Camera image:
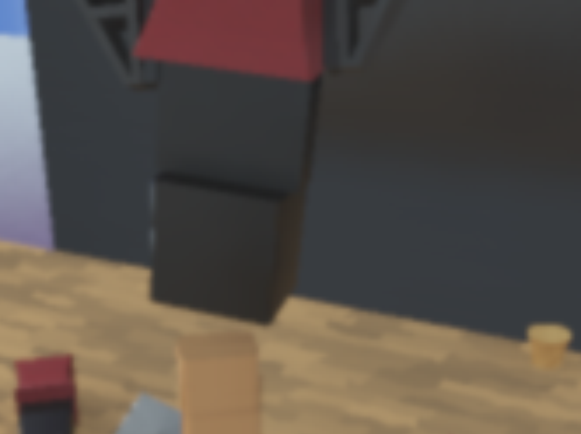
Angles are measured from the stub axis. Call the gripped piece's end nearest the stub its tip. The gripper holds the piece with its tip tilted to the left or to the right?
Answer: The tip is tilted to the left.
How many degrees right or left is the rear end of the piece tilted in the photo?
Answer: 6.0° right.
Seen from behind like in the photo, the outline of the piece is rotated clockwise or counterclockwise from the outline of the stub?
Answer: clockwise
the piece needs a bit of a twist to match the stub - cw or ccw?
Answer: ccw
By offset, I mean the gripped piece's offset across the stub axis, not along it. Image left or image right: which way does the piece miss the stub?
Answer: Image right
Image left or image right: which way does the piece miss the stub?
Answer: Image right
